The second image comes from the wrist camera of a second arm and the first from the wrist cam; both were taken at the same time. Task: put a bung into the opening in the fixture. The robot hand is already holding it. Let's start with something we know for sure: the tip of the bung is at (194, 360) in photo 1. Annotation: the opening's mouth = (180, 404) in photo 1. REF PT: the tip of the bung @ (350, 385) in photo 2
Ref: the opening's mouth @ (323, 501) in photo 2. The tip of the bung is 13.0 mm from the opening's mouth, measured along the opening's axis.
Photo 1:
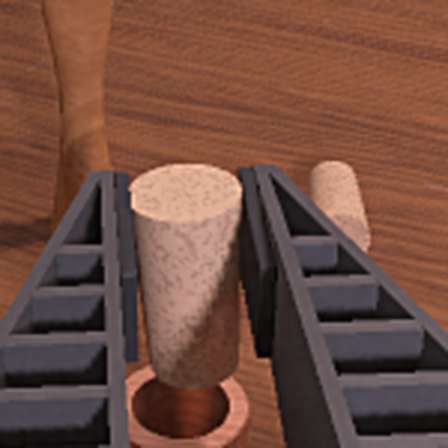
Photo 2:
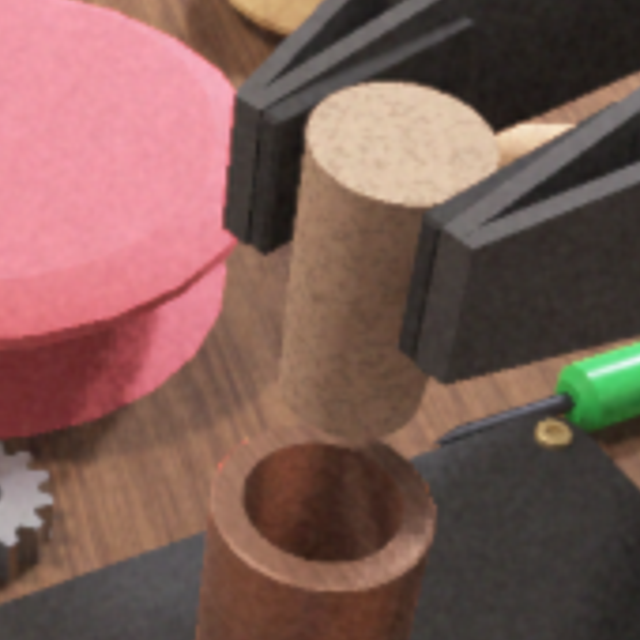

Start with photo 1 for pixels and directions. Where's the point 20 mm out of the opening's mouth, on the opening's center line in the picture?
(180, 311)
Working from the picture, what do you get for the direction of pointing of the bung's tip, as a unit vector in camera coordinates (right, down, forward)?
[0.08, 0.86, 0.50]
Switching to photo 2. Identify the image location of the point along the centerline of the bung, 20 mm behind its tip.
(381, 240)
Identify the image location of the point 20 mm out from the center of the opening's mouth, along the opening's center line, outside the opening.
(346, 362)
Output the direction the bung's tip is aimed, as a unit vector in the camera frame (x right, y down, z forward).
[-0.05, 0.71, 0.70]
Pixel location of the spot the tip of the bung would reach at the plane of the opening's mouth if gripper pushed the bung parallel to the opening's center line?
(335, 473)
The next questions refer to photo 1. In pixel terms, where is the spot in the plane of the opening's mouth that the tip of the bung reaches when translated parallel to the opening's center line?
(193, 419)
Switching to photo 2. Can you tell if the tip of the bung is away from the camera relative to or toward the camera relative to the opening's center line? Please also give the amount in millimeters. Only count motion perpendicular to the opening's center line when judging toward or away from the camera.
4.3 mm away
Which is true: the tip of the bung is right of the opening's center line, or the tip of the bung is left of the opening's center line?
Right
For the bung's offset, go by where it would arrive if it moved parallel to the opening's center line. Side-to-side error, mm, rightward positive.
0.8 mm
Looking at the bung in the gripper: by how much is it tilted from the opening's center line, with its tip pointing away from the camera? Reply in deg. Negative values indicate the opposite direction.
+3
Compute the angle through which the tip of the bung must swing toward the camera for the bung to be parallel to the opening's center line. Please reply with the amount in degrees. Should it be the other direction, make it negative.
+3
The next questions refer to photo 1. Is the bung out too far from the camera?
No
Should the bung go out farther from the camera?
Yes
